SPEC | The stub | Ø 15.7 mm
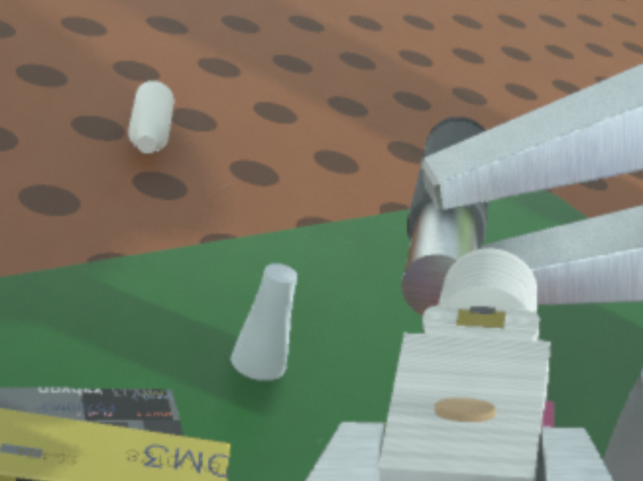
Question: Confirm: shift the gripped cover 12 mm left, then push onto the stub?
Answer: No. Swing the gripped cover's rear end 2° right, pivoting on its leading end. Then make that move, and guide it straight on.
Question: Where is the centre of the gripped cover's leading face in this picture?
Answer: (490, 292)
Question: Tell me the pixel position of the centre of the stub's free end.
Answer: (437, 287)
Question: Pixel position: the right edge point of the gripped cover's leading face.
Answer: (536, 297)
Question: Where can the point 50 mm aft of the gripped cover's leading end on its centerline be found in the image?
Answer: (472, 408)
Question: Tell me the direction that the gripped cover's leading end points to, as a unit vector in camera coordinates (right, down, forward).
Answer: [0.10, -0.52, 0.85]
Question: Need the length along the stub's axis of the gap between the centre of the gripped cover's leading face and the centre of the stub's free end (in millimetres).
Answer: 1 mm
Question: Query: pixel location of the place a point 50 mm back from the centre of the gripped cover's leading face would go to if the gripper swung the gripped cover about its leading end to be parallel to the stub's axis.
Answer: (483, 411)
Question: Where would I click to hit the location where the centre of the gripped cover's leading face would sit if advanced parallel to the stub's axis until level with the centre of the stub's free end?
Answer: (490, 290)
